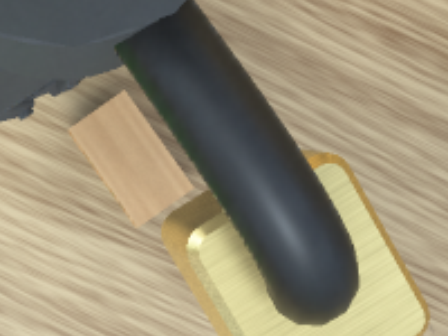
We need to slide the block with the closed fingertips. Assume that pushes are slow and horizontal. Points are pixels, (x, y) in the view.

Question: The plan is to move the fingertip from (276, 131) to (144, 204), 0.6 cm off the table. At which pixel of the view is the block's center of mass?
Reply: (129, 159)

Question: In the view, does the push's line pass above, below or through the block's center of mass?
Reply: Below it

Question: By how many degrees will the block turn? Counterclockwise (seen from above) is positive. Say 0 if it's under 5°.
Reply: -52
